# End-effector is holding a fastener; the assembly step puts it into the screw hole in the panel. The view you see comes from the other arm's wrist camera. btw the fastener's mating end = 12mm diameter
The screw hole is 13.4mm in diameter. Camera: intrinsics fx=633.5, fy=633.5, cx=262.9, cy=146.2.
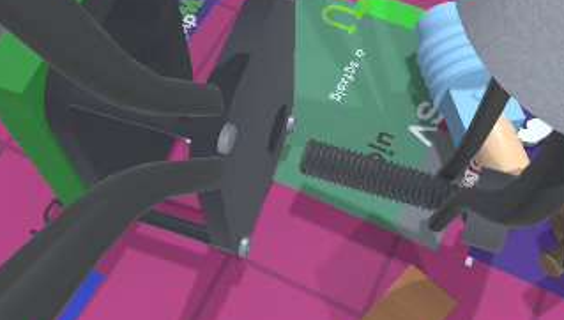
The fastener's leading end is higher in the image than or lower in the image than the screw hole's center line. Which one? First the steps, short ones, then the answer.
Tip at (306, 156), screw hole at (277, 129)
Gap along the axis ≈ 9.8 mm
Pushed straight in, it lands at (276, 147)
Its miss has a component of 17.7 px down in the image
Scale that way ≈ 3.22 px/mm
Offset = 17.7 / 3.22 = 5.5 mm
Answer: Lower
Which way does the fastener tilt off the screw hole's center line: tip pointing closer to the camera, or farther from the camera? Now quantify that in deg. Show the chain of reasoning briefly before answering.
If it were straight, the fastener would be seen about 83° from end-on
It's seen about 74° from end-on
Its back end leans 83 - 74 = 9° closer to the camera, so its tip points farther from the camera
Answer: Farther, 9 deg
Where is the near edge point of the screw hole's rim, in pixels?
(273, 128)
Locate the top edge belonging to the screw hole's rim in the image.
(283, 108)
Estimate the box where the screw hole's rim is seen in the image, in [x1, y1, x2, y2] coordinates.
[270, 108, 284, 150]
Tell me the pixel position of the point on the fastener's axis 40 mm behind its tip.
(433, 192)
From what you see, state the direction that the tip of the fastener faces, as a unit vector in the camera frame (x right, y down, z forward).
[-0.91, -0.26, 0.33]
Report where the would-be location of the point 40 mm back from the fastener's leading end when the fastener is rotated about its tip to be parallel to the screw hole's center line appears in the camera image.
(433, 192)
